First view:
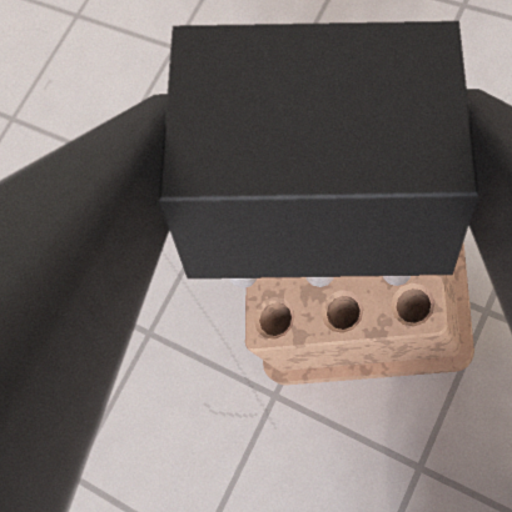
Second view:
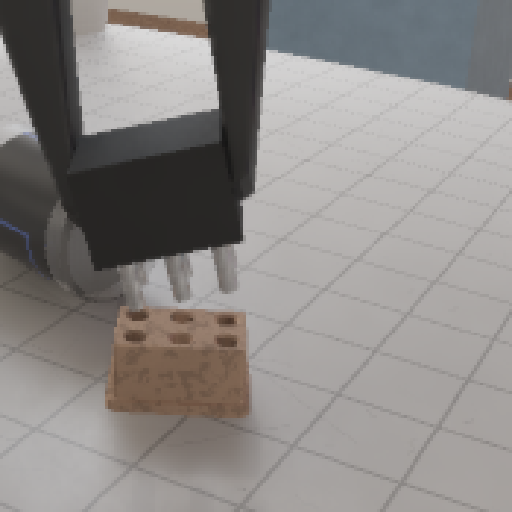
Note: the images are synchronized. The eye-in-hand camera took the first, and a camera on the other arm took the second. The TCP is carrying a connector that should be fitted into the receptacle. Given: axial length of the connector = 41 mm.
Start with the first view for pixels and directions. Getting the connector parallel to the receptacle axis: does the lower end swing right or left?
right
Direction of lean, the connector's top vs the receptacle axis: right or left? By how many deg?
15° right
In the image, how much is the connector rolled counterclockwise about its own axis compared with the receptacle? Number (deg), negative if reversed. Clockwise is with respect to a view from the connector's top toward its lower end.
0
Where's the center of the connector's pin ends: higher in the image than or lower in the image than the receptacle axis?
higher
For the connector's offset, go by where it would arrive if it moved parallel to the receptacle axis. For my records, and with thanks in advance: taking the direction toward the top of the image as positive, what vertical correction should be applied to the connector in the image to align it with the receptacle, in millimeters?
-2.6 mm
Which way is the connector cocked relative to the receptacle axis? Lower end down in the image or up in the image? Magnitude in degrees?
3° down
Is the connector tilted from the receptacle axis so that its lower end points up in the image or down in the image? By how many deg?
3° down
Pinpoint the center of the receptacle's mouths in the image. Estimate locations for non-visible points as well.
(341, 277)
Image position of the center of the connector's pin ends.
(319, 237)
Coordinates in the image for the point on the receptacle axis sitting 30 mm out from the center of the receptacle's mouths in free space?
(289, 215)
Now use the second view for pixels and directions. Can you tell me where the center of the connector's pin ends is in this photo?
(183, 286)
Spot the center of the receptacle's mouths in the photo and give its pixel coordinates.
(181, 327)
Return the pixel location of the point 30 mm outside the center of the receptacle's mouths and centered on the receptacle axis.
(186, 222)
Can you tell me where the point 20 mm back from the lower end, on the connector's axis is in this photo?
(166, 217)
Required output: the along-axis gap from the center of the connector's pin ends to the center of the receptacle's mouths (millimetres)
13.3
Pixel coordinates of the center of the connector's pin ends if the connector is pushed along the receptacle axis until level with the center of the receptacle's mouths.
(181, 331)
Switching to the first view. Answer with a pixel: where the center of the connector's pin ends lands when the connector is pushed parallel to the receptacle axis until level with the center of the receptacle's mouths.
(340, 262)
